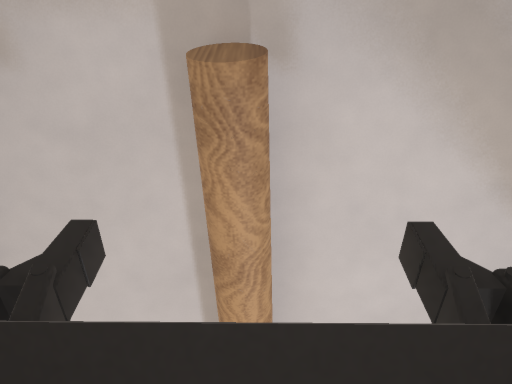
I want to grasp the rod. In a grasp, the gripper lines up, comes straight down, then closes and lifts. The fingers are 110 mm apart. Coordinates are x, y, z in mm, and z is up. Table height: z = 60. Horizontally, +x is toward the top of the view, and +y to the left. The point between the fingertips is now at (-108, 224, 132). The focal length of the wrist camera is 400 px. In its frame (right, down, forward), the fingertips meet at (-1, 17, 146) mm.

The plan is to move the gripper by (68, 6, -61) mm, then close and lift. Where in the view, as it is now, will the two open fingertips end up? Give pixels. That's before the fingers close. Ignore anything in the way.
(102, 10) and (375, 11)

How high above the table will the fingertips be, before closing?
11 mm

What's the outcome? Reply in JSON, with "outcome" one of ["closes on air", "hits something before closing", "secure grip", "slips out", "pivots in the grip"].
{"outcome": "closes on air"}

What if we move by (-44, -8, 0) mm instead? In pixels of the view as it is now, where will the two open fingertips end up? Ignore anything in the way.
(142, 319) and (401, 321)

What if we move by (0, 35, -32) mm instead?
(45, 191) and (298, 192)

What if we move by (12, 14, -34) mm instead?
(88, 164) and (349, 166)
